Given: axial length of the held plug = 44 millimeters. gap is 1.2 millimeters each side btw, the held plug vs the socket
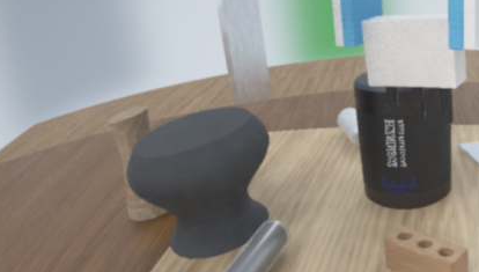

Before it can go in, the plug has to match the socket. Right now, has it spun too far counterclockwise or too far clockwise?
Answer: counterclockwise
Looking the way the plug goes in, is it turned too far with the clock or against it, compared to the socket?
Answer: Against it
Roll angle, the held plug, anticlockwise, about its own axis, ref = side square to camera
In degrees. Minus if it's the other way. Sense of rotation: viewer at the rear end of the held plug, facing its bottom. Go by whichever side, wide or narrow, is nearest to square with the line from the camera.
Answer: -24
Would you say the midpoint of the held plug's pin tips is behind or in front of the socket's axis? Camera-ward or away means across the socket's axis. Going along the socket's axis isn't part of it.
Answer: behind
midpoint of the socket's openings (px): (424, 243)
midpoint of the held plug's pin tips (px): (420, 119)
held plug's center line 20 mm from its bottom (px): (416, 73)
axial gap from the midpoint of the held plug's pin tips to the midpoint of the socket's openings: 58.8 mm
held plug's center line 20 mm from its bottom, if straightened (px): (418, 73)
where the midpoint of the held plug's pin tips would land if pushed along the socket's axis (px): (425, 236)
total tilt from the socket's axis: 2 deg
